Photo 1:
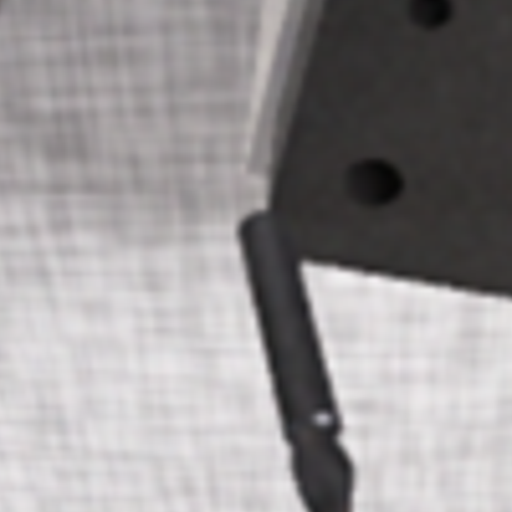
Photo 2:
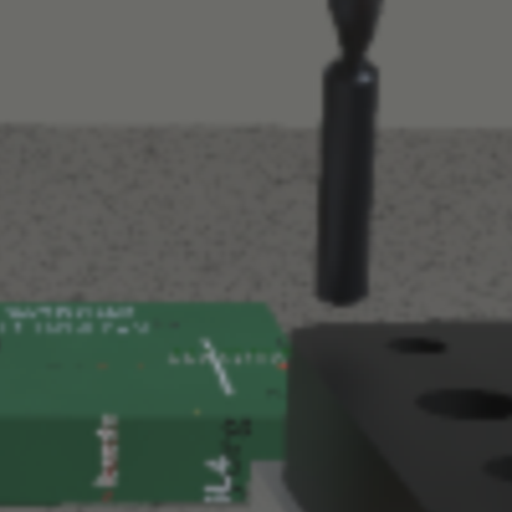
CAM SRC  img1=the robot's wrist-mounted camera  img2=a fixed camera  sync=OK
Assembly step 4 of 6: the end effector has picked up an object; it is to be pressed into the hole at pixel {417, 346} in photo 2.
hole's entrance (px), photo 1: (372, 183)
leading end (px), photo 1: (262, 224)
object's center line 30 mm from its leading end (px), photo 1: (317, 448)
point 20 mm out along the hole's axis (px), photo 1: (374, 309)
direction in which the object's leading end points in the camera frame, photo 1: [-0.22, -0.66, 0.72]
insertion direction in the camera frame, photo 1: [0.00, -0.58, 0.81]
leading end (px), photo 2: (341, 296)
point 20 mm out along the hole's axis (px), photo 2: (427, 170)
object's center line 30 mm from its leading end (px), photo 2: (352, 55)
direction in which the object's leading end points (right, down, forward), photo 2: [-0.01, 0.83, 0.55]
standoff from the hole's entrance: 3 mm
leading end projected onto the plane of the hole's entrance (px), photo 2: (339, 321)
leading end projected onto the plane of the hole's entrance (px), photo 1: (263, 207)
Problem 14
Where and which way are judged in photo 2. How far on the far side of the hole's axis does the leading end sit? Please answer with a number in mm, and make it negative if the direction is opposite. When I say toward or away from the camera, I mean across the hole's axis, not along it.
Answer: 9
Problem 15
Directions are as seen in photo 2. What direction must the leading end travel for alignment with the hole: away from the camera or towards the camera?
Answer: towards
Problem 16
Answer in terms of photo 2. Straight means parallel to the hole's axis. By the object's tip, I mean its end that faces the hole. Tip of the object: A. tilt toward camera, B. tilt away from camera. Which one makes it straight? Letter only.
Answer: A
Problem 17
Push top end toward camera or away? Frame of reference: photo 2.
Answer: away
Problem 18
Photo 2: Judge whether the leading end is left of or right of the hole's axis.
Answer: left
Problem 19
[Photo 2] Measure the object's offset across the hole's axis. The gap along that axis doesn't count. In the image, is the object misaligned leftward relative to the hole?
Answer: Yes
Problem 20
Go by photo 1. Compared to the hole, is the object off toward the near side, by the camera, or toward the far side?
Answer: Toward the far side, 4 mm.
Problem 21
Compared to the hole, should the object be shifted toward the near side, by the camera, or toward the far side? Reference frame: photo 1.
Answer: Toward the near side, 4 mm.
